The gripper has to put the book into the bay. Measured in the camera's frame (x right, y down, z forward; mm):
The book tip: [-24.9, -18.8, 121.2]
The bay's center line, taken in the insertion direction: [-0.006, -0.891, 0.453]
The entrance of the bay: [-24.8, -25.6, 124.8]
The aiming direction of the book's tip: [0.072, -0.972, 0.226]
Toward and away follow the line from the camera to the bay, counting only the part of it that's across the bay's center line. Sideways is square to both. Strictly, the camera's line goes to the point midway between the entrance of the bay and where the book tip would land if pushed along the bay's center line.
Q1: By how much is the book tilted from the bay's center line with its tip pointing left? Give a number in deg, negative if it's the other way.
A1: -1
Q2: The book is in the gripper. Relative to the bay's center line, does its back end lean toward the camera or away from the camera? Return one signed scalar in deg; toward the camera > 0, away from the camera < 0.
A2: -15
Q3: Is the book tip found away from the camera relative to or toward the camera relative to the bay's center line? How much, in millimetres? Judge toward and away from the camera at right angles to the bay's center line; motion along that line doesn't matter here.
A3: 0 mm
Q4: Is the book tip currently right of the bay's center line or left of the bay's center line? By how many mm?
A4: 0 mm
